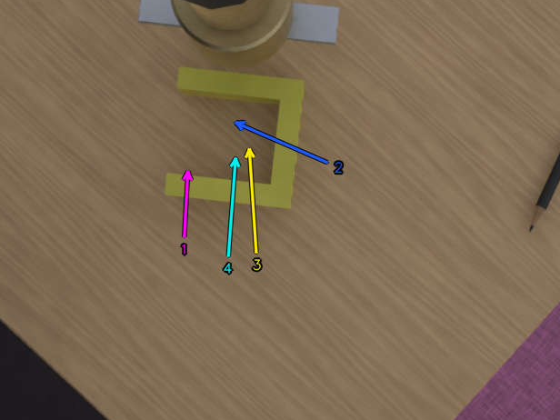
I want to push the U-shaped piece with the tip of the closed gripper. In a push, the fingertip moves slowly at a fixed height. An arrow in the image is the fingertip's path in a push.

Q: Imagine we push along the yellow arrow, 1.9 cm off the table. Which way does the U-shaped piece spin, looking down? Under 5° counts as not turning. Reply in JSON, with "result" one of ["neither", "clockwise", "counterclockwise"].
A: {"result": "neither"}
